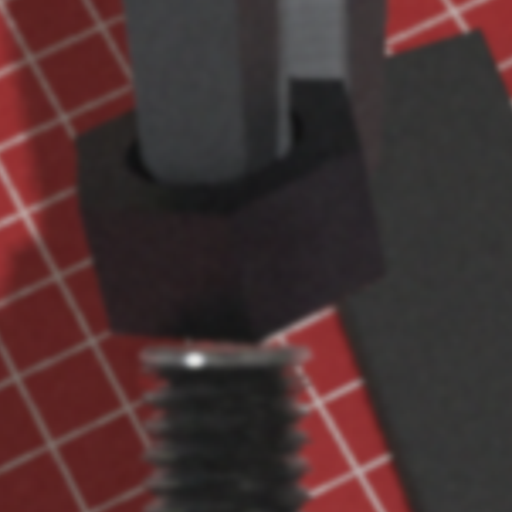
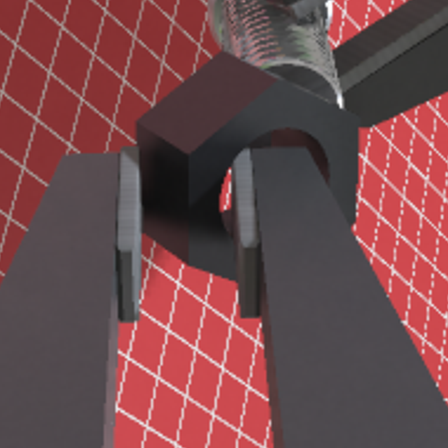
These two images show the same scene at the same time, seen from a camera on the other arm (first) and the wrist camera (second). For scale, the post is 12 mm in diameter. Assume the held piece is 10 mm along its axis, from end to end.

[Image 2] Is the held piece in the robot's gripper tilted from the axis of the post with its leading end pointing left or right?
Left

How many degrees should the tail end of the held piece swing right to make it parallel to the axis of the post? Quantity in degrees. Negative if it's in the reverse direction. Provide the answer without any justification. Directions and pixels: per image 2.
-30.0

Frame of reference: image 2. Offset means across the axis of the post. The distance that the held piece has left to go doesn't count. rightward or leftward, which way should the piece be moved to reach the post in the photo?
rightward

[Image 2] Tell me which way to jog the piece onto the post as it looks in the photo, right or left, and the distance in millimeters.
Right, 7.2 millimeters

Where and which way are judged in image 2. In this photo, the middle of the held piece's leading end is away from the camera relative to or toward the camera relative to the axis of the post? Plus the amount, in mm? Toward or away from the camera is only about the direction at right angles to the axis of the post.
1.3 mm away

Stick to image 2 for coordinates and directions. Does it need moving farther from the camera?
No.
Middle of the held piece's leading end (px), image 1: (243,269)
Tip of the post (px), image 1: (225,347)
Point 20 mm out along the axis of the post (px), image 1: (221,48)
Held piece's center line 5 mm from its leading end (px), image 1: (229,207)
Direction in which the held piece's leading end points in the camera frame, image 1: [0.20, 0.83, 0.52]
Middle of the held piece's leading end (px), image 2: (219,155)
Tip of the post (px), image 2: (286,113)
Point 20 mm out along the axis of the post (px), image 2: (301,203)
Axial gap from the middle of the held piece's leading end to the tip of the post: 5.1 mm
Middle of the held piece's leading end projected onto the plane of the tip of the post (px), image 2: (217,133)
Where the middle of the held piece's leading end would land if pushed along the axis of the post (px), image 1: (244,342)
